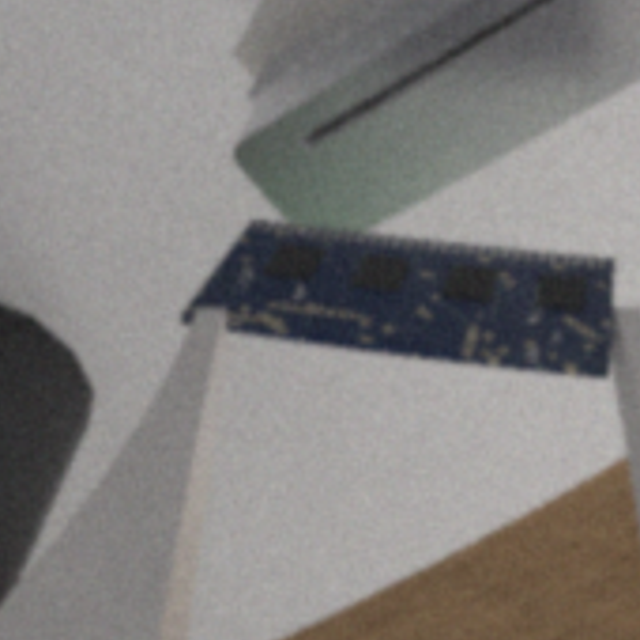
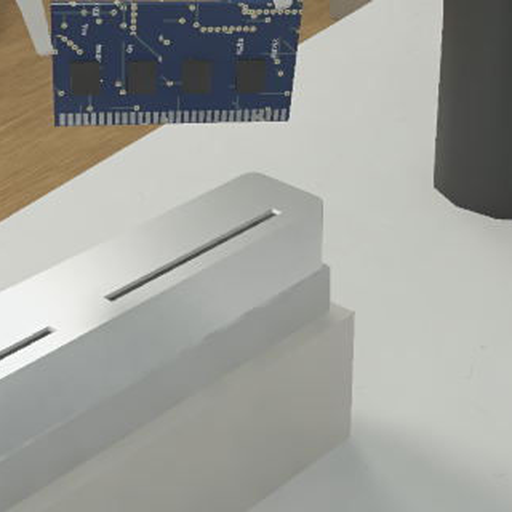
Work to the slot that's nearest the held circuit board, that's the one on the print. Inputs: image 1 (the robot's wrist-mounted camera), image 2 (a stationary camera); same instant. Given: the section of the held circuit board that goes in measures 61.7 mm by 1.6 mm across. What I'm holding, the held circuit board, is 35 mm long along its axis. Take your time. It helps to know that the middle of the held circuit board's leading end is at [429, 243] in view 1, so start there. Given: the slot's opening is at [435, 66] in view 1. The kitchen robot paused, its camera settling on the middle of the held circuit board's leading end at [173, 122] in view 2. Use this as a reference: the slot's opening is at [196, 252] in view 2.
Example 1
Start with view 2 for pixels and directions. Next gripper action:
Swing the held circuit board's tail end 4.9° left and 10.6° to the far side, pivoting on its leading end. Turn it 36.9° counterclockwise, as seen from its tail end. Shift the held circuit board 4.3 mm right and 17.0 mm to the near side. Then slide it straight in.

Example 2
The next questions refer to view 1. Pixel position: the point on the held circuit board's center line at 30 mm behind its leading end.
[394, 332]

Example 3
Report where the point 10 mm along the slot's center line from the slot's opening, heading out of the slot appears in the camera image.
[429, 93]

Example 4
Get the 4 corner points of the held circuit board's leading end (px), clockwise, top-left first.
[258, 218], [609, 257], [608, 265], [258, 227]

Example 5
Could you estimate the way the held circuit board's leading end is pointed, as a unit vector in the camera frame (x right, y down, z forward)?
[0.19, -0.27, 0.95]

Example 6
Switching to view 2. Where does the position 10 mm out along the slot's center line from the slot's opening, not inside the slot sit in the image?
[195, 219]

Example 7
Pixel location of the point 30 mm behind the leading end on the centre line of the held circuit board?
[178, 20]

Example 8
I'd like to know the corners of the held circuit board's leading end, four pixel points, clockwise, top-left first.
[58, 123], [283, 118], [285, 121], [58, 126]

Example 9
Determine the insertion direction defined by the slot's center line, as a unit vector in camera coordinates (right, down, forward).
[-0.01, 0.81, 0.58]

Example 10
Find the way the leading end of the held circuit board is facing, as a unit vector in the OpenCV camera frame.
[-0.11, 0.69, 0.71]

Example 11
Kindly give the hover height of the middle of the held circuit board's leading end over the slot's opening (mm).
29.7 mm

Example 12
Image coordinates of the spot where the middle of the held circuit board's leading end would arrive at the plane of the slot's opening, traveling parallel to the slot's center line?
[179, 222]

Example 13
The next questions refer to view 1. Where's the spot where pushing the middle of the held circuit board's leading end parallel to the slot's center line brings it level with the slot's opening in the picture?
[446, 148]

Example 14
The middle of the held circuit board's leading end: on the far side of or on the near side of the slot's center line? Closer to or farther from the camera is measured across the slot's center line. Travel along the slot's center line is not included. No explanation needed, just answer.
Far side

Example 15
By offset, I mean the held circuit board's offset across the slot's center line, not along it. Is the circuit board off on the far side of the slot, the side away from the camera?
Yes
